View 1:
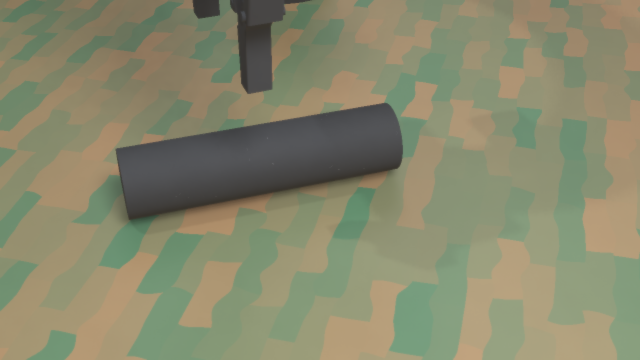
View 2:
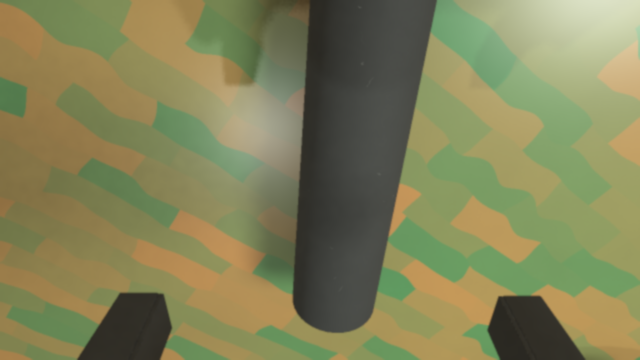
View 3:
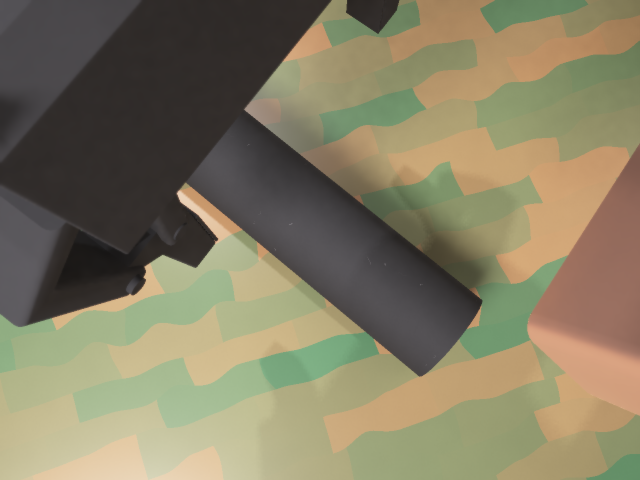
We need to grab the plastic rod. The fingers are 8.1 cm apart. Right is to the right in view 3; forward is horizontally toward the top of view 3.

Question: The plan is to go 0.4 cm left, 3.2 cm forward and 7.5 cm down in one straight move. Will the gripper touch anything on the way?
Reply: Yes
